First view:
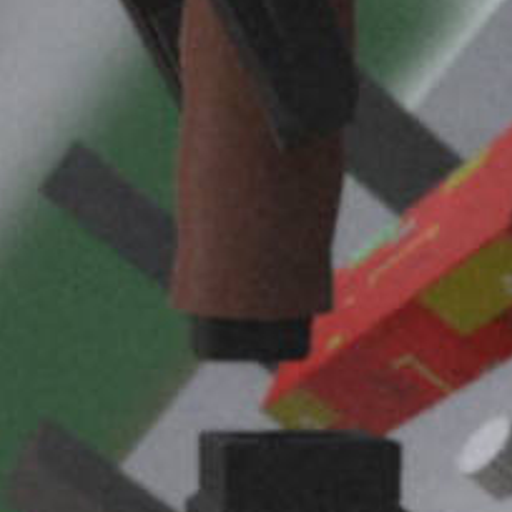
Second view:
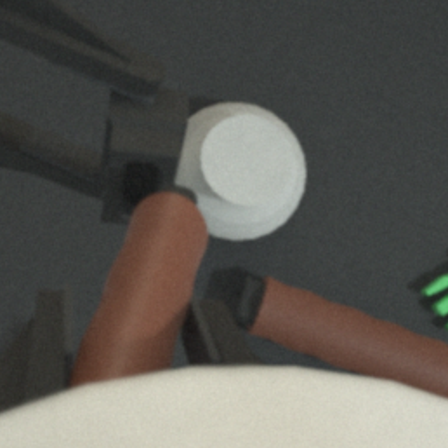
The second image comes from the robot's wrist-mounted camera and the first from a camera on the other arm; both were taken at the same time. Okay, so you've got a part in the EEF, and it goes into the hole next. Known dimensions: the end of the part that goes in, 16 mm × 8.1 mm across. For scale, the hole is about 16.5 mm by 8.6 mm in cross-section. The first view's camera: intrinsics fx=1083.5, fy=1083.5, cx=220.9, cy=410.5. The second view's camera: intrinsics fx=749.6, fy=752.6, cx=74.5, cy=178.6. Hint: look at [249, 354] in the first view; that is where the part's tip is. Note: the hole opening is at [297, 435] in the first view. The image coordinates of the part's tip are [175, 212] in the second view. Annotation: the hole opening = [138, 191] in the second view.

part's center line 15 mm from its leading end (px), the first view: [256, 242]
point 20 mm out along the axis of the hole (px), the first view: [300, 278]
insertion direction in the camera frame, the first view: [-0.01, 1.00, 0.09]
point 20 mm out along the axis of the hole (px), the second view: [134, 258]
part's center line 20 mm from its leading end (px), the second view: [151, 281]
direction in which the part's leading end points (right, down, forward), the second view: [0.32, -0.61, 0.73]
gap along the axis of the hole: 10.0 mm
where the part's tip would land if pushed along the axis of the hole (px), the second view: [175, 180]
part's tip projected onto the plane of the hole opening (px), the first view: [248, 429]
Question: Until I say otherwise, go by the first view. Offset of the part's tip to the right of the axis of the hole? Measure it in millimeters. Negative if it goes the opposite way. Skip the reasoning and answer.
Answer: -6.5
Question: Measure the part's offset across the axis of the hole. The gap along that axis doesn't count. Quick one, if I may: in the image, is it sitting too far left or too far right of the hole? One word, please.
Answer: left
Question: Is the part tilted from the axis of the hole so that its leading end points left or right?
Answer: left
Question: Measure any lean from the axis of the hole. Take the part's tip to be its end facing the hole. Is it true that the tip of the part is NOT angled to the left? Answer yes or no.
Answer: no
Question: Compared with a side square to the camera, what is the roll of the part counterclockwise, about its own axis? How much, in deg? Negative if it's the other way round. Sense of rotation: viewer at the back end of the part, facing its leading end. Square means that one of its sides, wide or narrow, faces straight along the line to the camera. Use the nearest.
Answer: 15
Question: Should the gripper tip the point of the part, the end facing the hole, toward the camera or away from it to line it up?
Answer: Toward the camera
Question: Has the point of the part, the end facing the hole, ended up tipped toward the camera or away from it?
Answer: Away from it
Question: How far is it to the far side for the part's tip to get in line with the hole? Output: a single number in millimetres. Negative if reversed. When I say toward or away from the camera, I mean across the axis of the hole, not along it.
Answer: -5.9
